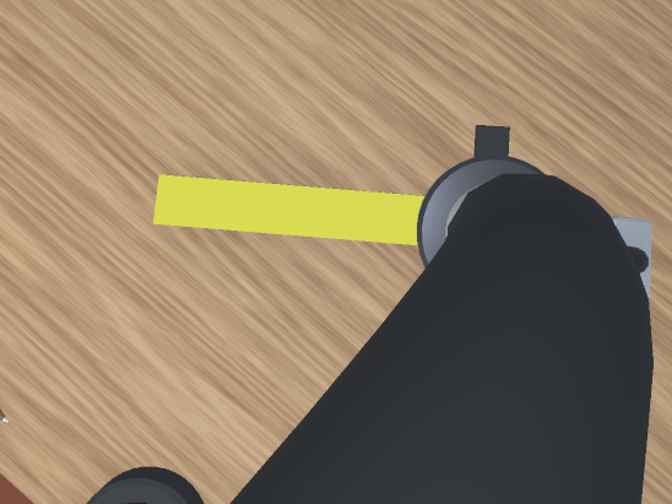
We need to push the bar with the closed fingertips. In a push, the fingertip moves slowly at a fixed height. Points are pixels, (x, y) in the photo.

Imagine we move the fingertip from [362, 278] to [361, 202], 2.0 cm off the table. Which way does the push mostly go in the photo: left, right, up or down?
up

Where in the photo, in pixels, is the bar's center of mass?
[303, 210]

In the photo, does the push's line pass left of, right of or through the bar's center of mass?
Right of it

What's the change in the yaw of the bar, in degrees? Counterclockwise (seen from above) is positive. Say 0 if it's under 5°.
16
